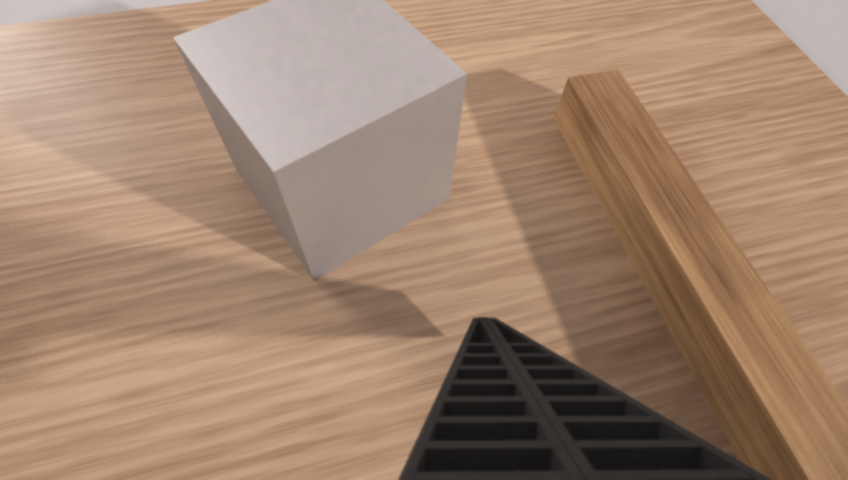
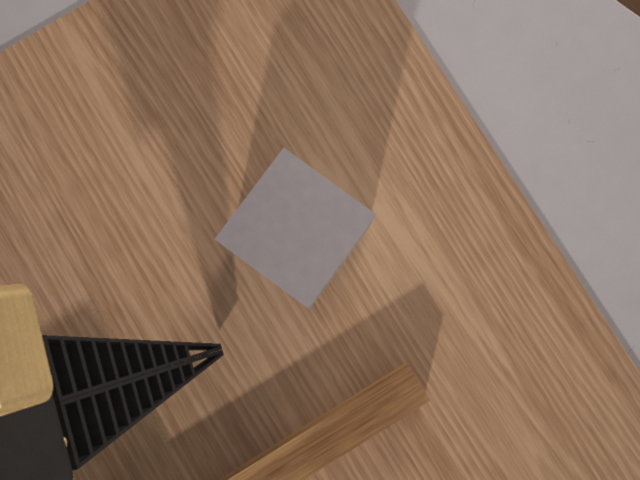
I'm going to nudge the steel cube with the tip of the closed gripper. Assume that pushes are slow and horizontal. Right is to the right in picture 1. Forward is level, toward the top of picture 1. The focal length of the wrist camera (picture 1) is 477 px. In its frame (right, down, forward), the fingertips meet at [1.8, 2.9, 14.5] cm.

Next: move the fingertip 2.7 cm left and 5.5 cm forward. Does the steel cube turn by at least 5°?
Yes.
